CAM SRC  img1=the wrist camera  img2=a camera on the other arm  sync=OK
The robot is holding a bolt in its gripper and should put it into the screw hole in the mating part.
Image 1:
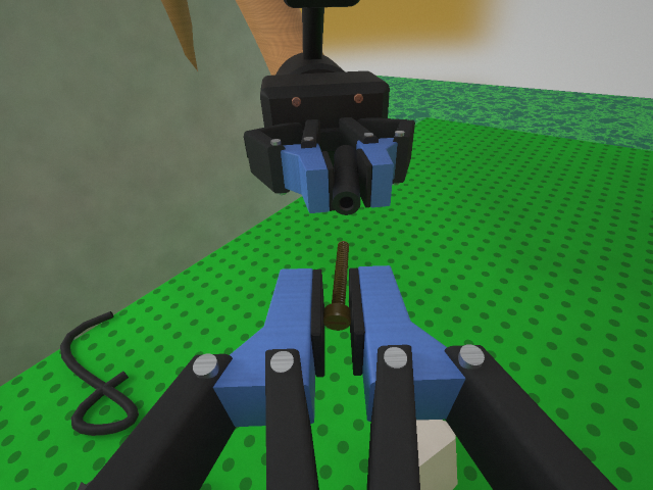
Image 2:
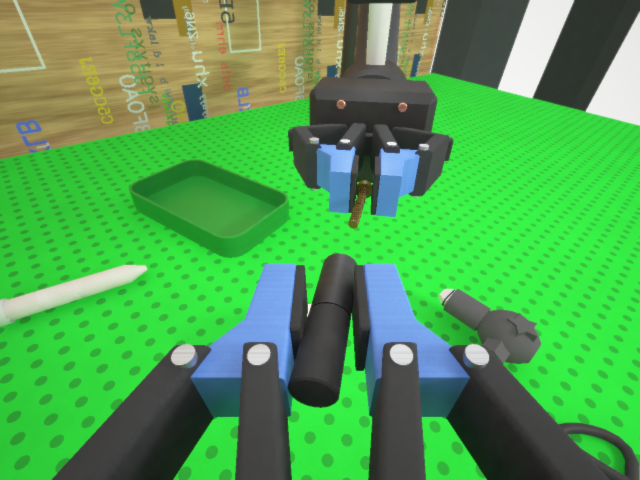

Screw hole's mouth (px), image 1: (346, 203)
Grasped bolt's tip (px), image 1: (343, 245)
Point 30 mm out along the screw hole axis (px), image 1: (347, 255)
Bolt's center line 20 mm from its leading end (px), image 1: (339, 289)
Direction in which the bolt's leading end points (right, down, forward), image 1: [0.07, -0.65, 0.76]
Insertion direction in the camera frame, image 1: [0.02, -0.65, 0.76]
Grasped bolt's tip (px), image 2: (353, 224)
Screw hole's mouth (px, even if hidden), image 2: (340, 267)
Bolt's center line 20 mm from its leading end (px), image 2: (360, 199)
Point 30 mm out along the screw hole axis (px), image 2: (351, 218)
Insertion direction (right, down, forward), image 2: [-0.17, 0.57, -0.81]
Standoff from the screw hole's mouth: 0.025 m
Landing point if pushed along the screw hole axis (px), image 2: (344, 267)
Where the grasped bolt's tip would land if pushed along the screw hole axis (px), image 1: (343, 203)

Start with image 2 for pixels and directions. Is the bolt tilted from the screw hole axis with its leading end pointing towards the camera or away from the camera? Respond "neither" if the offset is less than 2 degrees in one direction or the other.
neither

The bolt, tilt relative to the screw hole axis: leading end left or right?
Left

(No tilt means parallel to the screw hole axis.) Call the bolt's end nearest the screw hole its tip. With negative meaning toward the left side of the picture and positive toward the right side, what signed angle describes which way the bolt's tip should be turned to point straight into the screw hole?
+3°
